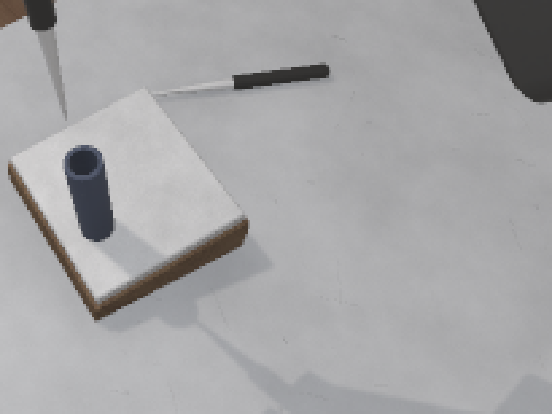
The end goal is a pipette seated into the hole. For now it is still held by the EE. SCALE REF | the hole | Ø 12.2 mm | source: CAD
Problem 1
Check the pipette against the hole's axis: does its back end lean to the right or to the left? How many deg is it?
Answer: 0 deg
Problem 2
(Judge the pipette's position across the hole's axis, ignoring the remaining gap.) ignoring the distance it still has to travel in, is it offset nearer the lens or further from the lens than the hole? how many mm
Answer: further from the lens, 7 mm
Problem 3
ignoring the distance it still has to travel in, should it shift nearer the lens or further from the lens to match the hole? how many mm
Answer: nearer the lens, 7 mm
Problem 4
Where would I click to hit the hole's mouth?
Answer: (83, 162)
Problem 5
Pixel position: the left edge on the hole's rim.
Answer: (68, 165)
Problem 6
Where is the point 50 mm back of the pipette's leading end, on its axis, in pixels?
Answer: (45, 29)
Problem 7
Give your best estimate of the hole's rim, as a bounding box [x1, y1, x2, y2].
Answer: [68, 149, 98, 175]
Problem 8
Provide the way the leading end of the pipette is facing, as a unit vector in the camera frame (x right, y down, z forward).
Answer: [0.10, 0.45, 0.89]
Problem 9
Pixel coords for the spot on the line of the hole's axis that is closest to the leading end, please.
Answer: (76, 131)
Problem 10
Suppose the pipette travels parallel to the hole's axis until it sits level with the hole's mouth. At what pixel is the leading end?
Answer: (73, 149)
